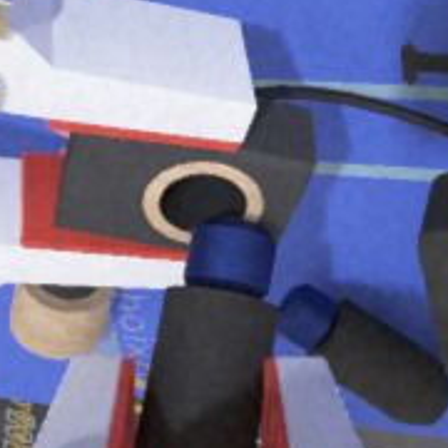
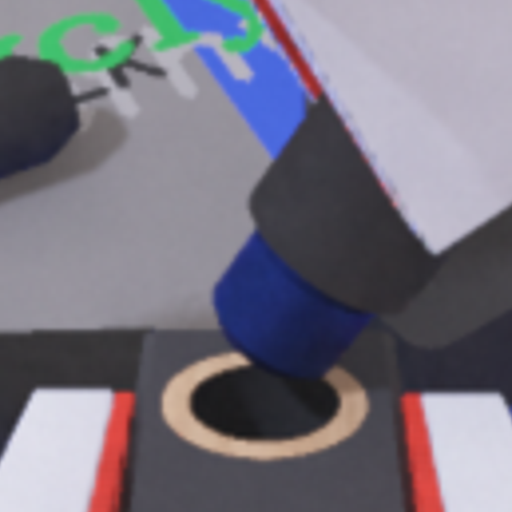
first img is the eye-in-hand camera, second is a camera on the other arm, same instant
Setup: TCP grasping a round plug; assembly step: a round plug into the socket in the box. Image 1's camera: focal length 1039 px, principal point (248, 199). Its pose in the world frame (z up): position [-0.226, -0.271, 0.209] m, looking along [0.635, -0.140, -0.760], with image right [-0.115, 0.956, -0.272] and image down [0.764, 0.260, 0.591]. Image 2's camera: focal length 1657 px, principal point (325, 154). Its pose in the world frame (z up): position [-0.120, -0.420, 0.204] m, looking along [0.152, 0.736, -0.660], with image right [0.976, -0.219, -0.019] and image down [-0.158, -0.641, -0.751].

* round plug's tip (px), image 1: (237, 224)
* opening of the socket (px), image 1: (203, 204)
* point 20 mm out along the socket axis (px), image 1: (202, 290)
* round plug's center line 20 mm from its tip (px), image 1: (216, 332)
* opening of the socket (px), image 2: (264, 401)
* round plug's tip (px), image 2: (262, 342)
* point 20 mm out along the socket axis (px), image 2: (266, 232)
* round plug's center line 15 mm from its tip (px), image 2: (336, 241)
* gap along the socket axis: 4 mm
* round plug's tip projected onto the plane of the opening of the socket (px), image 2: (261, 371)
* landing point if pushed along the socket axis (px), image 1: (237, 209)
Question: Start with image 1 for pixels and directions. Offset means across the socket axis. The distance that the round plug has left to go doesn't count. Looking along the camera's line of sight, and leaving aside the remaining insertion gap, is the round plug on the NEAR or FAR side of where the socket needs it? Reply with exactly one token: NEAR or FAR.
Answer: FAR
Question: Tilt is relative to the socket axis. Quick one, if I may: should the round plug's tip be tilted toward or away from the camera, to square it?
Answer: Away
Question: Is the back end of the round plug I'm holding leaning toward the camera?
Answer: No.
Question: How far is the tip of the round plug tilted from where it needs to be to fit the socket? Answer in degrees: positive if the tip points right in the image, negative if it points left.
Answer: +11°
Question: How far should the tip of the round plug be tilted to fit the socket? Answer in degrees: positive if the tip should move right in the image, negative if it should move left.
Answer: -11°
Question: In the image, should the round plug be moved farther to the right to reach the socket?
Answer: No
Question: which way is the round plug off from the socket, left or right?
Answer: right
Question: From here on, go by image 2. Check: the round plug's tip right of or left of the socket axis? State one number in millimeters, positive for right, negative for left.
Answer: 0
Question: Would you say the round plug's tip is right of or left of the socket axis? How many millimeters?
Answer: 0 mm
